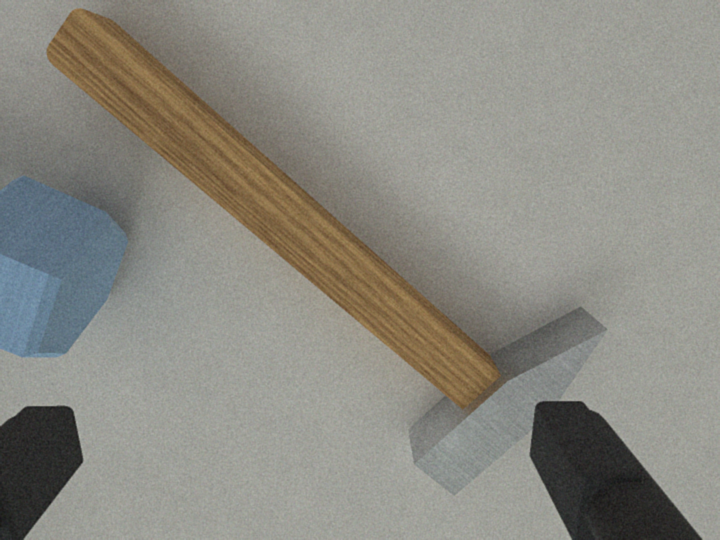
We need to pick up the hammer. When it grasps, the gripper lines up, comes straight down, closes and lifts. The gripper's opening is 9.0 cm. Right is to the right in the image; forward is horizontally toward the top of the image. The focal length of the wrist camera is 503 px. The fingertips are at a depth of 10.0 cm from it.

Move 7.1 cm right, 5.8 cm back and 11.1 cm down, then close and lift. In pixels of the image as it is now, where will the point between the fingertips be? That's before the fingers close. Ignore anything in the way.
(491, 390)

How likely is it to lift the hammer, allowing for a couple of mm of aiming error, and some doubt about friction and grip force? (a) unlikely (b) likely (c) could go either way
b

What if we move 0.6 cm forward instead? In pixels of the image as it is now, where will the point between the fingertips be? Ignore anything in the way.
(305, 404)

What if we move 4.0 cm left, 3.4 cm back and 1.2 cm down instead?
(149, 523)

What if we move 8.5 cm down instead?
(327, 288)

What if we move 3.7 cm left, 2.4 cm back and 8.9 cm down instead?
(231, 344)
